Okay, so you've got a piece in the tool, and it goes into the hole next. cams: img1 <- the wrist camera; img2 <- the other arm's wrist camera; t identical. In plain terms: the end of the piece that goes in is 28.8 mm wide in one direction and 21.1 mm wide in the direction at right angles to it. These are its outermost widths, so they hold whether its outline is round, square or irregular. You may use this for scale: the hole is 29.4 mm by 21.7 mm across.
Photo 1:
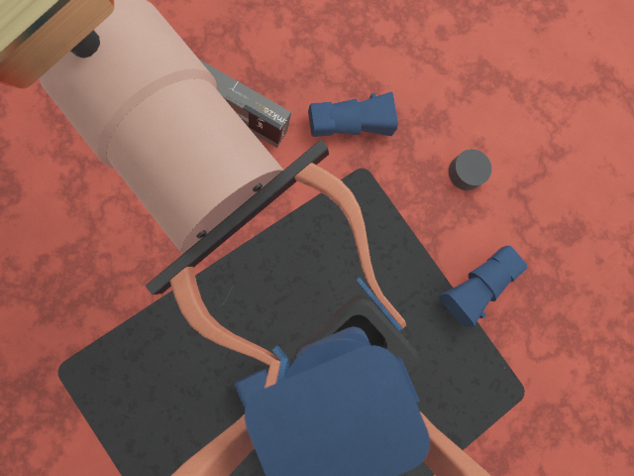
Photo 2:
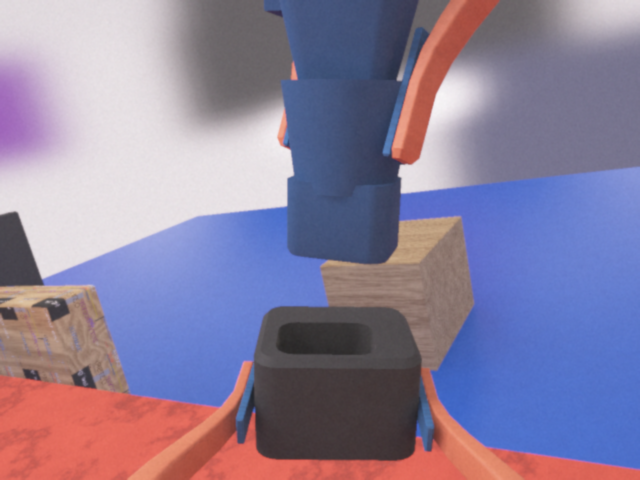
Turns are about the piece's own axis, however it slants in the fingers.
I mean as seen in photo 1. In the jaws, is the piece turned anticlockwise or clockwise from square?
Anticlockwise
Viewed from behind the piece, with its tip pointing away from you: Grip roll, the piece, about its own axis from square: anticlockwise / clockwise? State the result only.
Anticlockwise
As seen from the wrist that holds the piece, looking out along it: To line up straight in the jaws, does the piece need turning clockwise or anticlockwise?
Clockwise
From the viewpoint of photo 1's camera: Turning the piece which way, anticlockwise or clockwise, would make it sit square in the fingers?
Clockwise
